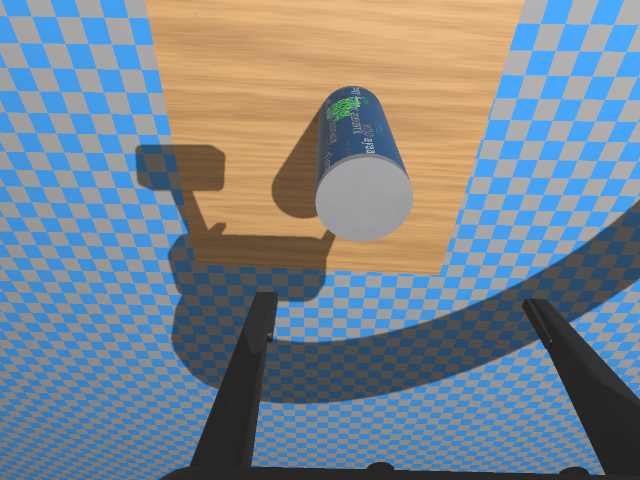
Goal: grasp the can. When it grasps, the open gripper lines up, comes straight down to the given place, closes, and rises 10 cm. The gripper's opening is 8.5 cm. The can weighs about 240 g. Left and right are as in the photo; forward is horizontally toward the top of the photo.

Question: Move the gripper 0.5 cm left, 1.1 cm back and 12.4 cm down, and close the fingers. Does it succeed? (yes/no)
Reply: yes

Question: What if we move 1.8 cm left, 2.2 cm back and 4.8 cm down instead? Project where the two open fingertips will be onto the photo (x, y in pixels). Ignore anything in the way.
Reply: (254, 256) and (429, 260)

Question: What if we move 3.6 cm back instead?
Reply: (284, 359) and (494, 365)

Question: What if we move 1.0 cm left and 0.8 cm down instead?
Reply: (252, 278) and (485, 284)

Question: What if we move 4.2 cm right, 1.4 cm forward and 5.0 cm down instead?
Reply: (385, 190) and (583, 195)
